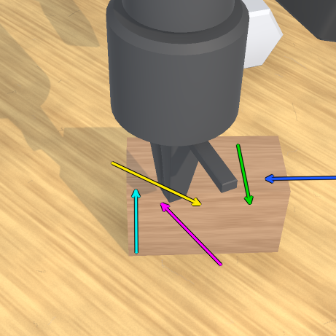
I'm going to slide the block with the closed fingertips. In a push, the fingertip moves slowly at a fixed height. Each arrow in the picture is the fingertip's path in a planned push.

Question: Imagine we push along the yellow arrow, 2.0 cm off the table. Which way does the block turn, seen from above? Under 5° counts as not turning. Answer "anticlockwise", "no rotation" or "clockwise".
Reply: anticlockwise
